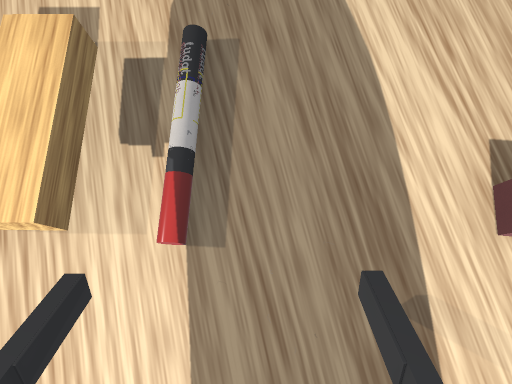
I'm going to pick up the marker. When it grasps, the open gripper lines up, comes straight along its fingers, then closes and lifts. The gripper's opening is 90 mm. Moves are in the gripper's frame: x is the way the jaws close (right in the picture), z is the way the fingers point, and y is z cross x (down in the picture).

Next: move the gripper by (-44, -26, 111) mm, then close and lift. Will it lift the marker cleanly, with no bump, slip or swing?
Yes

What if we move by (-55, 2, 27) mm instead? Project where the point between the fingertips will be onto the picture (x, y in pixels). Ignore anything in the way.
(98, 243)

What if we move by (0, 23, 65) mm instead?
(237, 234)

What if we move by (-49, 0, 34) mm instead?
(116, 230)

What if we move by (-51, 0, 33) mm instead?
(112, 232)

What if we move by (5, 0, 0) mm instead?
(237, 283)

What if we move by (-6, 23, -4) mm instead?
(208, 341)

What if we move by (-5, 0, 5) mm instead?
(209, 273)
